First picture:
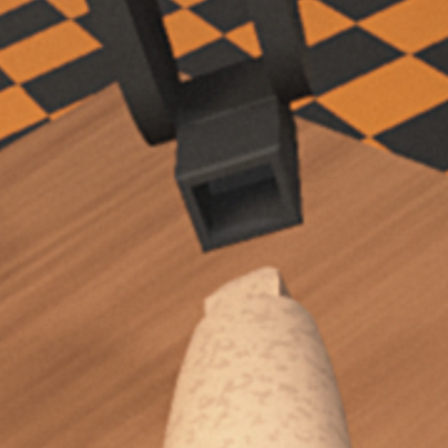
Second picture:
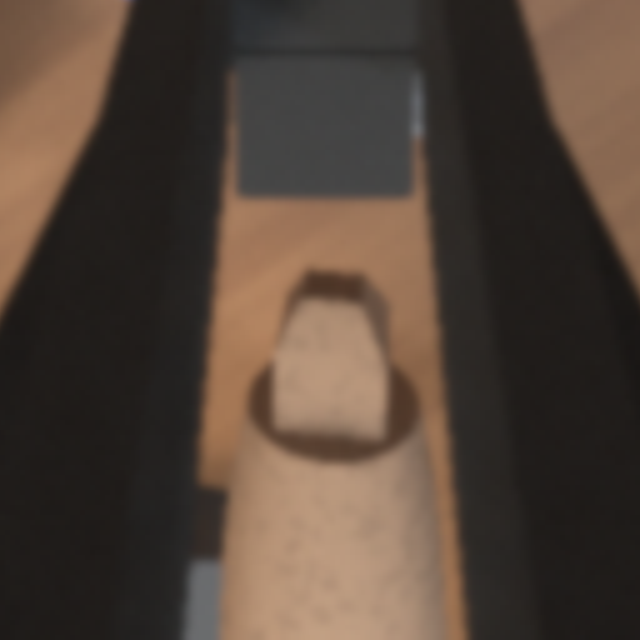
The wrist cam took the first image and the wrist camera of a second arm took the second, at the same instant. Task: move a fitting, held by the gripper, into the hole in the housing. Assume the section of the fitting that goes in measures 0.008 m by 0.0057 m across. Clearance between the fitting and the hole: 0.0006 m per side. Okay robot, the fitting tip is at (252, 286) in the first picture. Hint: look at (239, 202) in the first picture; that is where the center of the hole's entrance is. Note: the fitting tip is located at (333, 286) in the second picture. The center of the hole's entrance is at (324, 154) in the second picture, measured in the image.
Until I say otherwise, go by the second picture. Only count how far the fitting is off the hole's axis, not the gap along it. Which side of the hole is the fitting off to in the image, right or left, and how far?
Right, 0.6 mm

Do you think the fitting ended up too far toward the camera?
No

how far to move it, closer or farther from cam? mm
closer, 2.4 mm

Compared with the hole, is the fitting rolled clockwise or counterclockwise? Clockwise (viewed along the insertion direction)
counterclockwise

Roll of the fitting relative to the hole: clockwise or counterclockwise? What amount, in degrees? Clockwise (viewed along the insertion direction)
7 degrees counterclockwise

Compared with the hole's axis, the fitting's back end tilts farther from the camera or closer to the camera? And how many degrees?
0 degrees
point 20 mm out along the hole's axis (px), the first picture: (239, 306)
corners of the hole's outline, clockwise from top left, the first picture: (190, 186), (270, 161), (288, 218), (210, 241)
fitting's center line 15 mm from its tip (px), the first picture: (254, 373)
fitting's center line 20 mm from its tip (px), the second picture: (333, 507)
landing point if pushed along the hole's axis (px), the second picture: (333, 131)
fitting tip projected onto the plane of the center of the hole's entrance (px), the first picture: (252, 220)
